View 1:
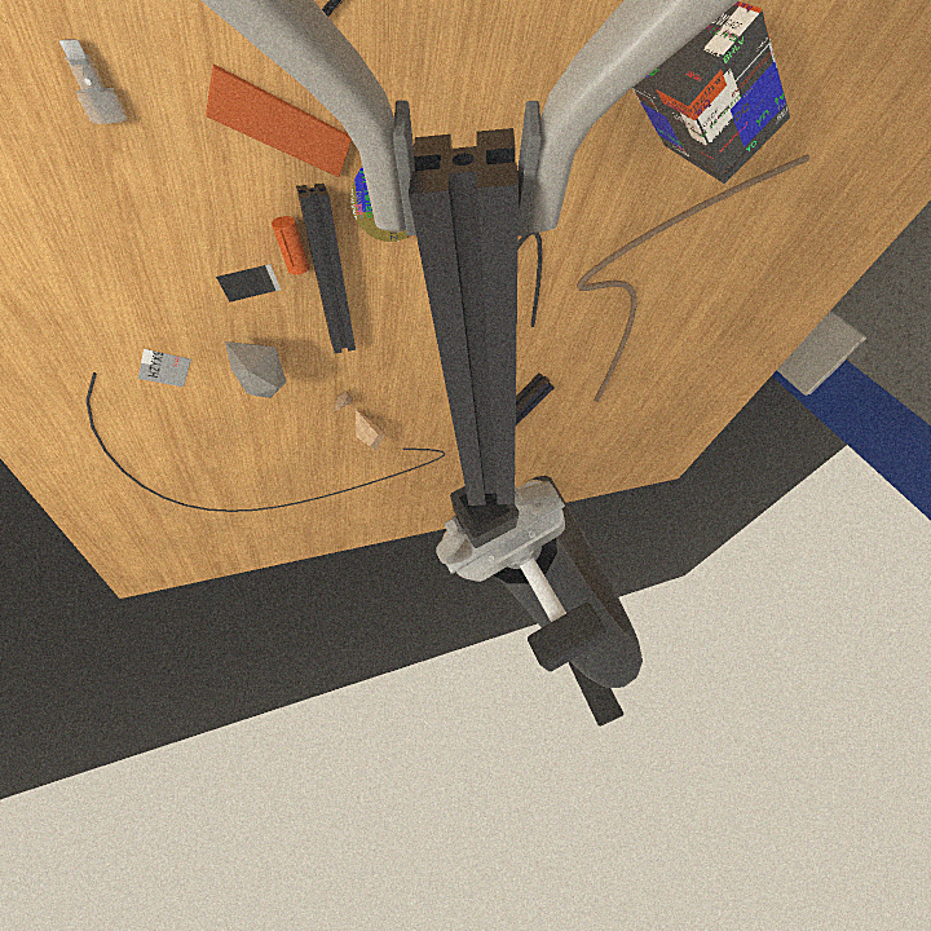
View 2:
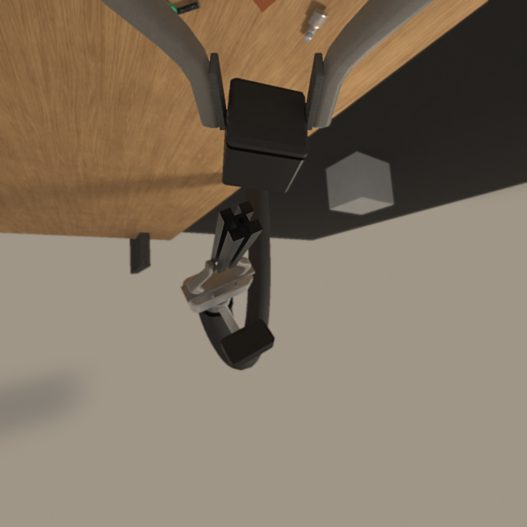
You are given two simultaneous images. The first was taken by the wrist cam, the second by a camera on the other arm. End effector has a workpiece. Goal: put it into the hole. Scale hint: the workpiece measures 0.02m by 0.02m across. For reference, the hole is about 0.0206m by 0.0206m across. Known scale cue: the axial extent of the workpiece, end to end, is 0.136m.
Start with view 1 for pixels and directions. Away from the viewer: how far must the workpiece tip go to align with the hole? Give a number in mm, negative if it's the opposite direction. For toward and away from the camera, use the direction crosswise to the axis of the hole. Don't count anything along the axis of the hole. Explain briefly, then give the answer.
View 1: tip at (491,484), hole at (484,503)
View 2: tip at (241,220), hole at (255,160)
Let g be the gap along the axis, d the offset away from view 1's camera, and s the offset to the right in view 1
s ≈ 3.2 mm
In view 1 it looks 8.7 mm out along the axis: 0.31 g + 0.95 d - 0.02 s = 8.7
In view 2 it looks 34.5 mm out along the axis: 0.65 g - 0.56 d + 0.52 s = 34.5
Solving: g = 45.6 mm, d = -5.7 mm
=> +5.7

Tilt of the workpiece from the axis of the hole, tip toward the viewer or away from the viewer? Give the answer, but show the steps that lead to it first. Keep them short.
If it were straight, the workpiece would be seen about 21° from end-on
It's seen about 27° from end-on
Its tail end leans 27 - 21 = 6° away from the viewer, so its tip points toward the viewer
=> toward

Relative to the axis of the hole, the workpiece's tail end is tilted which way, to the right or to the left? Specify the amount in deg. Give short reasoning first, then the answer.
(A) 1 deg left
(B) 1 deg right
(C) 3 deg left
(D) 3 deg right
Tip at (491,484)
50 mm back along its center line: (485,420)
If it were straight, that would be at (492,433)
The difference has a component of 7.3 px to the left
At about 2.85 px/mm, that's 7.3 / 2.85 = 2.6 mm
Its tail end leans asin(2.6 / 50) = 3° that way, so its tip points to the right
=> C

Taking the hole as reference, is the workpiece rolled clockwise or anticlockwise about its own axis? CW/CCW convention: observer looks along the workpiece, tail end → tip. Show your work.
Across its tip, its midline runs from (468,485) to (513,483)
Matched to the hole, that would run from (471,494) to (510,474)
So it's rolled about 28° clockwise
=> clockwise
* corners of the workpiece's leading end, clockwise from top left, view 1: (468,465), (512,464), (514,504), (468,505)
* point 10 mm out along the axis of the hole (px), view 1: (484,497)
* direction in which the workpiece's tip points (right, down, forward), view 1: [0.09, 0.49, 0.87]
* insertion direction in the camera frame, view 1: [0.04, 0.39, 0.92]
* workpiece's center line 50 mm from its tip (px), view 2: (231,242)
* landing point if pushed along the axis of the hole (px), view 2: (256,173)
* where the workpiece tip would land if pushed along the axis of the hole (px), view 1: (490,514)

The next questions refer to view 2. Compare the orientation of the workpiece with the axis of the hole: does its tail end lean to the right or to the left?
left

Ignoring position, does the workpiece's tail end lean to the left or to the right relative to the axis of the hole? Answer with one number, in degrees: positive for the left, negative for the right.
+2

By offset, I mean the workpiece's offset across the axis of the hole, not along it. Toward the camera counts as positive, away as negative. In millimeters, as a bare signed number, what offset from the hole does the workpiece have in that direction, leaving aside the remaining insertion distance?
6.5
